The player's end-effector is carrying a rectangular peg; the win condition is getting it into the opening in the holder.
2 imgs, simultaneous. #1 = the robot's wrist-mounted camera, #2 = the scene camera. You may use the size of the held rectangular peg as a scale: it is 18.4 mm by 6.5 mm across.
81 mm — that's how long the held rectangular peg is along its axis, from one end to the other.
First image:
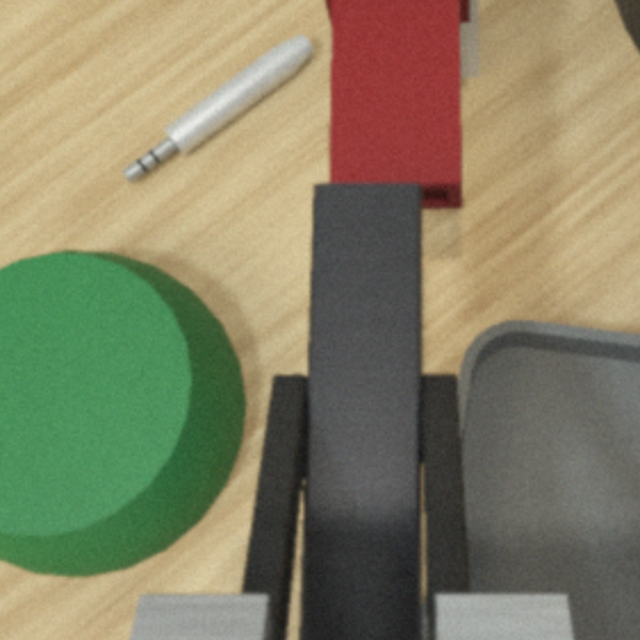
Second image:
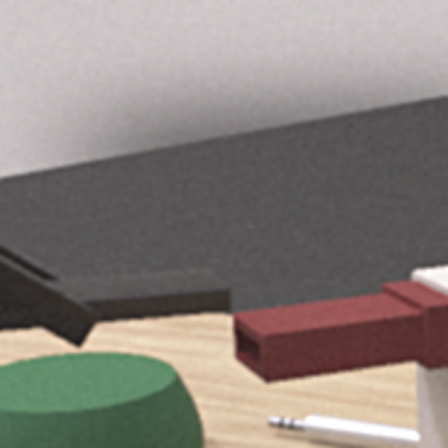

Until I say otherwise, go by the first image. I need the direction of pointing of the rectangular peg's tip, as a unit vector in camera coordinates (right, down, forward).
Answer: [0.01, -0.96, 0.29]
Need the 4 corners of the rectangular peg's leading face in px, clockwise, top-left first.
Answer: (312, 183), (422, 182), (421, 200), (315, 200)
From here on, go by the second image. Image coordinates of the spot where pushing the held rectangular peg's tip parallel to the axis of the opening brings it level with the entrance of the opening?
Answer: (239, 287)
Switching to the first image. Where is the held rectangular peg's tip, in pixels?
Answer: (367, 192)
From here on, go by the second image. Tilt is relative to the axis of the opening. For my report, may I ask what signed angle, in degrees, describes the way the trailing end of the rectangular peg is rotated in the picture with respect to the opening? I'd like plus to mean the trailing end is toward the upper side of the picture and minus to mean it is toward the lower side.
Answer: +2°
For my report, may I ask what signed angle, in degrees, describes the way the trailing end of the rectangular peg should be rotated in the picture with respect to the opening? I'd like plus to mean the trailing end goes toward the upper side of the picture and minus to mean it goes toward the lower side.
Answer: -2°
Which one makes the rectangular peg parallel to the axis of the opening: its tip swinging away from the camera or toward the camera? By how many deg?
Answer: 1° toward
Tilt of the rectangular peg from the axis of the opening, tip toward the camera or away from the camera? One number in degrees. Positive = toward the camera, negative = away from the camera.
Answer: -1
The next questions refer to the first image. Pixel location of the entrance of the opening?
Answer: (397, 198)
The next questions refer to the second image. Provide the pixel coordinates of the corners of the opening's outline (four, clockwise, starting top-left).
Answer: (235, 326), (259, 343), (261, 371), (236, 352)
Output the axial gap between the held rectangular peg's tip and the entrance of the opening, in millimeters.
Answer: 5.1
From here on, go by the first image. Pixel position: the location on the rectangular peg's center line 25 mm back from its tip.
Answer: (365, 329)
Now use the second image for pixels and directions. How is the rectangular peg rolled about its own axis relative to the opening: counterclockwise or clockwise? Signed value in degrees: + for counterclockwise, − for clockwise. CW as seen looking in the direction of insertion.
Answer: -4
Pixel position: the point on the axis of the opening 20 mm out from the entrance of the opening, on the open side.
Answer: (167, 359)
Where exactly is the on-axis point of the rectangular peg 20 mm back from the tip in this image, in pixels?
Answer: (138, 296)
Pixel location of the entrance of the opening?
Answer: (247, 348)
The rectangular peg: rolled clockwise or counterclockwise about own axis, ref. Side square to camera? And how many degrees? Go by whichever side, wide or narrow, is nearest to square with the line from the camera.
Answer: 17° clockwise
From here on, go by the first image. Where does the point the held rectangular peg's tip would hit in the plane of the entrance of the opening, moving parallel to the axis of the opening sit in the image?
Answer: (368, 164)
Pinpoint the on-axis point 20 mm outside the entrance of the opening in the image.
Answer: (397, 301)
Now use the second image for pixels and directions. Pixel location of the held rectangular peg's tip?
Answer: (219, 290)
